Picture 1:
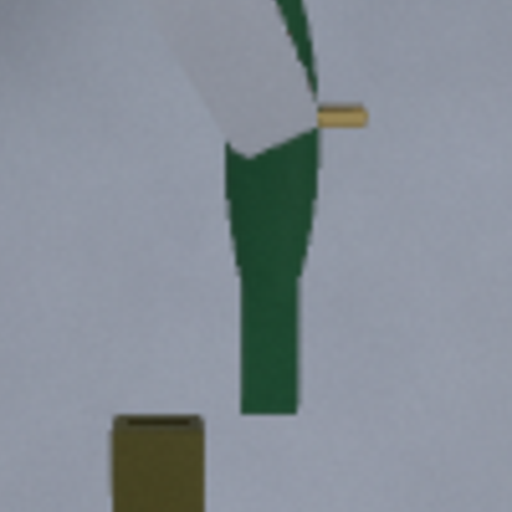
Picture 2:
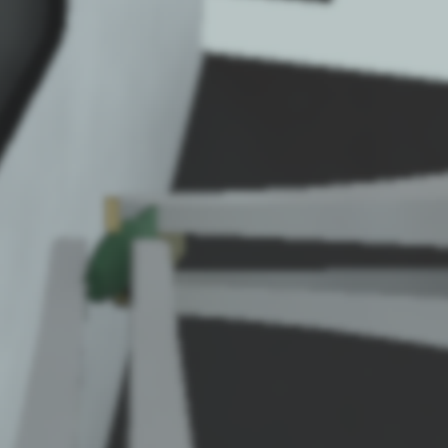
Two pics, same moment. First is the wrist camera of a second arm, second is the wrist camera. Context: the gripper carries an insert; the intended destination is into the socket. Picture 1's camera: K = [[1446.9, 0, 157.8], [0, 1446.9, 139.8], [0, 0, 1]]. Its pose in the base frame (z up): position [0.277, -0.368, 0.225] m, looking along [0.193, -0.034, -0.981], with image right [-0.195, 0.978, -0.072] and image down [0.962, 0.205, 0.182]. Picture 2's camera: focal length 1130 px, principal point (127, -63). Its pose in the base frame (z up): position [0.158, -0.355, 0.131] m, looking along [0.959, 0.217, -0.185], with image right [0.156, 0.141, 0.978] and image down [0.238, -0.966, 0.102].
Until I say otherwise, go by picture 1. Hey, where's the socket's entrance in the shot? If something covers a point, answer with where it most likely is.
(158, 422)
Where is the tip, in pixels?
(268, 412)
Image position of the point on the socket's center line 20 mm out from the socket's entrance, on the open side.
(158, 196)
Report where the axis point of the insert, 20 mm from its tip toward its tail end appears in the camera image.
(271, 178)
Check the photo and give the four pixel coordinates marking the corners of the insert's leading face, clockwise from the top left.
(239, 411), (295, 409), (298, 414), (241, 415)
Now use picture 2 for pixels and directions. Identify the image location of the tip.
(154, 220)
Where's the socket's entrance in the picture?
(128, 280)
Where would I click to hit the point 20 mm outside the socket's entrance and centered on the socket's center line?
(94, 320)
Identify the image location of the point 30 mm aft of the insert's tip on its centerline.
(104, 272)
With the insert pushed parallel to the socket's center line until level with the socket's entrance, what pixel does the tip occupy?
(157, 217)
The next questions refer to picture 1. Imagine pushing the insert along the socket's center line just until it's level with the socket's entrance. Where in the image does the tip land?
(268, 438)
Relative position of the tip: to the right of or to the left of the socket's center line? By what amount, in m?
right, 0.0094 m
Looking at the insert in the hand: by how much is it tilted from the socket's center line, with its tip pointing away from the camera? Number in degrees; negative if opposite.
0
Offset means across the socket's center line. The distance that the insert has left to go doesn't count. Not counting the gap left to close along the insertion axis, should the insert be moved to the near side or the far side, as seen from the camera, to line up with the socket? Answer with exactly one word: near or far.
far
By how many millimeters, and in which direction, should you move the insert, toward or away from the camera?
3.5 mm away from the camera
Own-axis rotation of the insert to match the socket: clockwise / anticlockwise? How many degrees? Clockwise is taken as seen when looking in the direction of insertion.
Unclear from this view: somewhere between 9° clockwise and 20° anticlockwise. I'd look again from closer, or from another side.
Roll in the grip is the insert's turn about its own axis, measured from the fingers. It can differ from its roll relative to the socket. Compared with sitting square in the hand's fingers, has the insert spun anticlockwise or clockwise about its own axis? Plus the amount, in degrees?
Hard to tell from this view: probably between 9° clockwise and 20° anticlockwise. A closer look or another angle would help.
